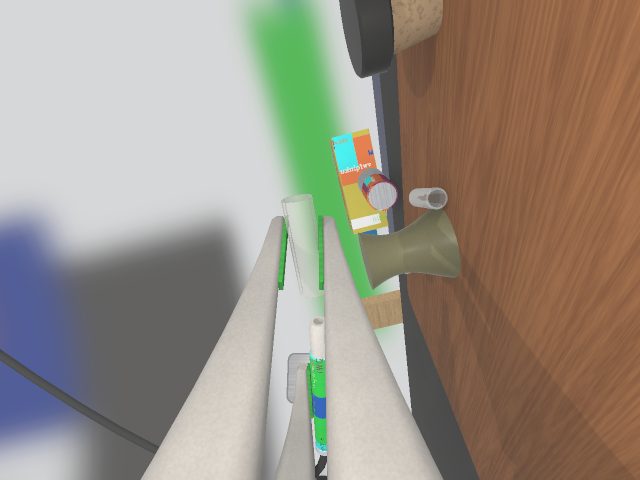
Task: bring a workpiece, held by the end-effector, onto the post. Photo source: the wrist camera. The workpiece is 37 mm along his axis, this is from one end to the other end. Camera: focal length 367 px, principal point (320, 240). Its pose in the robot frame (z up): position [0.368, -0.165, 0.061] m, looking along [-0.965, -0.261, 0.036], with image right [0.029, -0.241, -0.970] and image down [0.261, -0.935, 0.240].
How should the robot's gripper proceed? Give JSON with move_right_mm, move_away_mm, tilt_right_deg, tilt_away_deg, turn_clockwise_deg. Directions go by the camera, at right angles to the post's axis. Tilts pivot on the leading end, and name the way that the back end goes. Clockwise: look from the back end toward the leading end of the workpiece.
{"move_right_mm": 1.1, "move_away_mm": 3.1, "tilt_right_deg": 7, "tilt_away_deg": -8, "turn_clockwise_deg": 0}
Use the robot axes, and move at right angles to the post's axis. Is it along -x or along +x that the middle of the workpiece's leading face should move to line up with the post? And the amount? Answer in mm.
3.1 mm -x
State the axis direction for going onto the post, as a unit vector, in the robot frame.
[-0.22, -0.96, 0.19]
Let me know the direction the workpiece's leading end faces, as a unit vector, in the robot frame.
[-0.08, -0.99, 0.08]
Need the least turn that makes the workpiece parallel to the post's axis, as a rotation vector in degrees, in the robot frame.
[-7, 0, -8]
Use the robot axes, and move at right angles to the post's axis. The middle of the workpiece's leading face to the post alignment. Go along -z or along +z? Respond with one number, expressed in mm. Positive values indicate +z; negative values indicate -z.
-1.2
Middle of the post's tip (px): (318, 321)
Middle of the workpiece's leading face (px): (314, 291)
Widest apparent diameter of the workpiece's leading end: 28 px
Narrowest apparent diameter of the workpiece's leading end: 13 px
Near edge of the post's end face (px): (318, 326)
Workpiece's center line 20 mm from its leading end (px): (305, 243)
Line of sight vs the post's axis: 50°
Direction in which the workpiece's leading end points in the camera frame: [0.16, 0.93, 0.34]
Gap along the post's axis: 17.5 mm
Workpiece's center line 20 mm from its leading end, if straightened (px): (311, 245)
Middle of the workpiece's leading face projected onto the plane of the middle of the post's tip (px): (316, 326)
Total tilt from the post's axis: 11°
